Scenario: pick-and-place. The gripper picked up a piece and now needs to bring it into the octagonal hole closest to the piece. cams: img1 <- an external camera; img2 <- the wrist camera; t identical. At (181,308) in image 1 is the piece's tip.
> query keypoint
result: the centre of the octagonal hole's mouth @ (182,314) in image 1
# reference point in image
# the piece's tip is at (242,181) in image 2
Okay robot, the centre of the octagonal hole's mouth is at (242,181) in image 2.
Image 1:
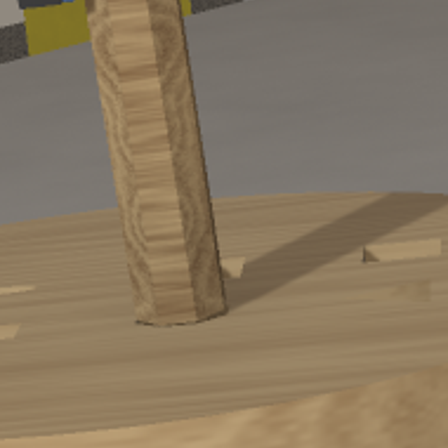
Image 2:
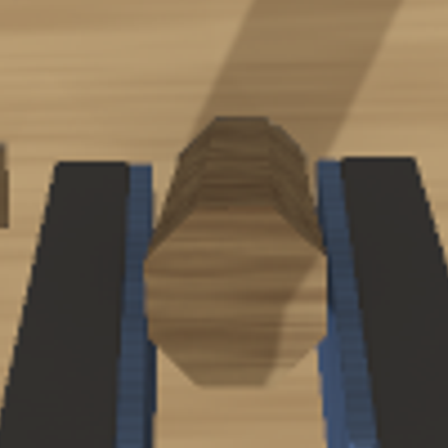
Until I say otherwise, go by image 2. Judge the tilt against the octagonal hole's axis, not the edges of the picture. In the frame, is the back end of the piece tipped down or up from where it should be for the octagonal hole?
down
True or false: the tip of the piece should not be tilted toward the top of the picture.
True
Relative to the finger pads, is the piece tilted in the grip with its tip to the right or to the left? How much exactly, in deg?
1.2° right
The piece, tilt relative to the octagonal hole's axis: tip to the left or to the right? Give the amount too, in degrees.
1.1° right
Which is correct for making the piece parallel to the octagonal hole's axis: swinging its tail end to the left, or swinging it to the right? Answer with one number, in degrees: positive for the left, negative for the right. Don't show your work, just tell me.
-1.1
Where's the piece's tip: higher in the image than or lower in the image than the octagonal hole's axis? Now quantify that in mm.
0 mm
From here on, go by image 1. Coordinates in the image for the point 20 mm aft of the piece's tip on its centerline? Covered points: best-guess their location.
(160,174)
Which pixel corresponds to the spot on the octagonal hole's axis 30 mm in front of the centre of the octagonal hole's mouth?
(157,105)
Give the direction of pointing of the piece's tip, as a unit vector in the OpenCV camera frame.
[0.18, 0.93, 0.31]
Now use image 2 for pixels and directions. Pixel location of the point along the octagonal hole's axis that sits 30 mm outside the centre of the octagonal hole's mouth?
(247,177)
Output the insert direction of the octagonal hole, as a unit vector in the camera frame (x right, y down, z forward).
[0.03, 0.01, 1.00]
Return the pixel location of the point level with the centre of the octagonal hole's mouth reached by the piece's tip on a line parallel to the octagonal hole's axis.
(241,181)
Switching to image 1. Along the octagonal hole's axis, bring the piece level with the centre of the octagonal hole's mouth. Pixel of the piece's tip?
(182,314)
